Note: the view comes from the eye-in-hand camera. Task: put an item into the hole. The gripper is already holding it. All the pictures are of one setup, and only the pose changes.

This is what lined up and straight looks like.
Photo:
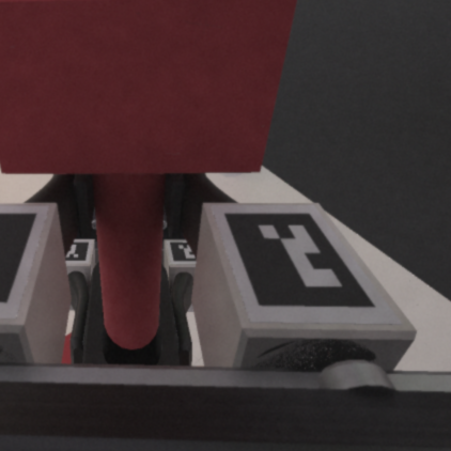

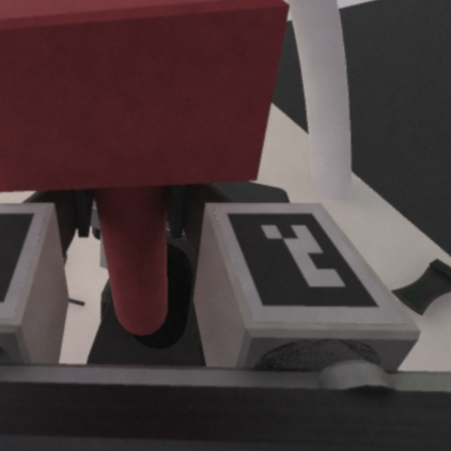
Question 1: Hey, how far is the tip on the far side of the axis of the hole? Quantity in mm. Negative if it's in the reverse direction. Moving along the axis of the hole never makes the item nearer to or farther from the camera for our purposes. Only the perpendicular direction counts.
1.1

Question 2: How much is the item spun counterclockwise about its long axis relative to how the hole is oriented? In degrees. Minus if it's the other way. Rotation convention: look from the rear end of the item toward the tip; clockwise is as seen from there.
19

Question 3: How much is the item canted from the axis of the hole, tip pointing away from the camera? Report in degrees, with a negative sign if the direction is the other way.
3

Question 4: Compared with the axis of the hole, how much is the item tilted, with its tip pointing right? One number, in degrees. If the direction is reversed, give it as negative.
2

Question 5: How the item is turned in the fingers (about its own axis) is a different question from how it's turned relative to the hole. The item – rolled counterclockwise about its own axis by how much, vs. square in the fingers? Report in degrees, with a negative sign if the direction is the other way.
0

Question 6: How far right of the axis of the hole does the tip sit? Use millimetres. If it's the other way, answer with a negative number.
-6.6

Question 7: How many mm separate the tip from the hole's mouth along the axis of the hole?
0.9 mm

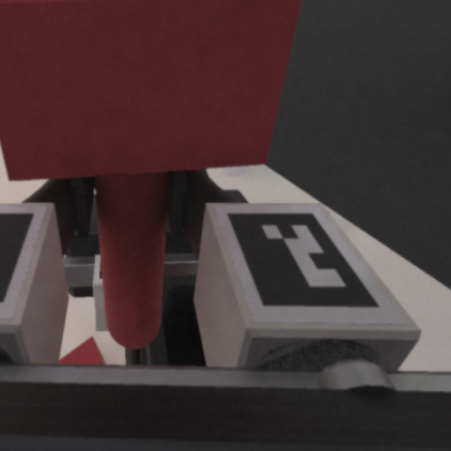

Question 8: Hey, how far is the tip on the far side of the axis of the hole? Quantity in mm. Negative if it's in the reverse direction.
3.0

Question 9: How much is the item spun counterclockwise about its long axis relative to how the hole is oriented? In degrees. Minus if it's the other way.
3

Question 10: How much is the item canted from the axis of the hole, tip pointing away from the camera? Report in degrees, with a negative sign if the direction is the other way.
0

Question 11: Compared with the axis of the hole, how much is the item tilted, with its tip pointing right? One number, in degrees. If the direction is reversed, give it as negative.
0

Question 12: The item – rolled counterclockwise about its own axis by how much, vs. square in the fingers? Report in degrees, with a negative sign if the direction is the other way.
5

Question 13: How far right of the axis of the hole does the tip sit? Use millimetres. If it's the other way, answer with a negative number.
-20.9

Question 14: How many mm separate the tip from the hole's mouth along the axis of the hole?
11.1 mm

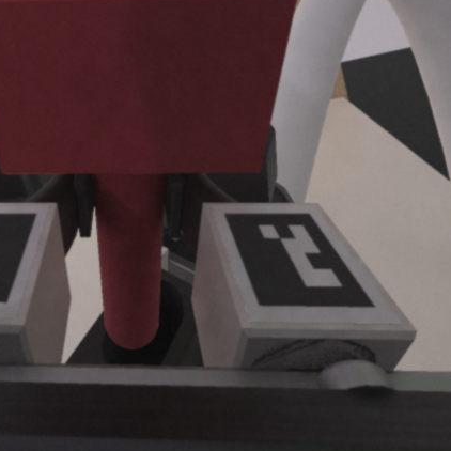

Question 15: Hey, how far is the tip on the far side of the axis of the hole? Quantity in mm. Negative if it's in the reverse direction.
2.8

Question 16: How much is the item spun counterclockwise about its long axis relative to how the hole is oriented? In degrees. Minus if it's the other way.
36

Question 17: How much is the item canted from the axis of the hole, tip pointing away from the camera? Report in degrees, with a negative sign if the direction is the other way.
7

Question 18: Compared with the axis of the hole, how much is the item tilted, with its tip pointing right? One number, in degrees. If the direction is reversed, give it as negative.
-6

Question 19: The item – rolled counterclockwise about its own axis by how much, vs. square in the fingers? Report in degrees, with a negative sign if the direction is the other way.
0

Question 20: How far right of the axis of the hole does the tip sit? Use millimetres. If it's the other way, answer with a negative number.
-2.5

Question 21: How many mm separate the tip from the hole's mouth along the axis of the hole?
11.1 mm

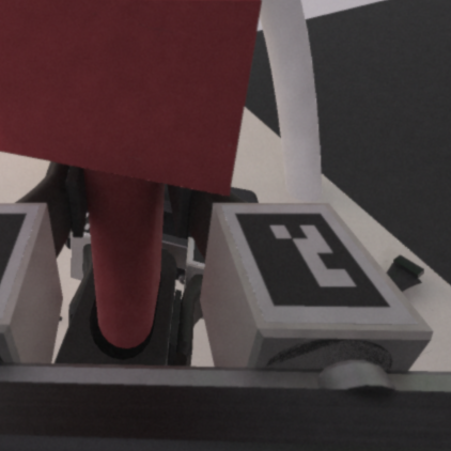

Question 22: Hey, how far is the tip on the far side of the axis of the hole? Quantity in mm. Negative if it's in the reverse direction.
0.3

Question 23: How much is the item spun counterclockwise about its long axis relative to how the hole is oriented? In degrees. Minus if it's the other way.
0

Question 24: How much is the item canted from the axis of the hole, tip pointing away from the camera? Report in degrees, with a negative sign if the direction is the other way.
0

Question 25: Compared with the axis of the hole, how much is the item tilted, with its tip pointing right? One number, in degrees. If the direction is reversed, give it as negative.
0

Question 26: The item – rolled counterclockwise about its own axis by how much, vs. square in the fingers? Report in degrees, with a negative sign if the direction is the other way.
-16

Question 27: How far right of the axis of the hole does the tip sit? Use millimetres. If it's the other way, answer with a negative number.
1.1

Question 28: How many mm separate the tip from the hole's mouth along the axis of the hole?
0.8 mm
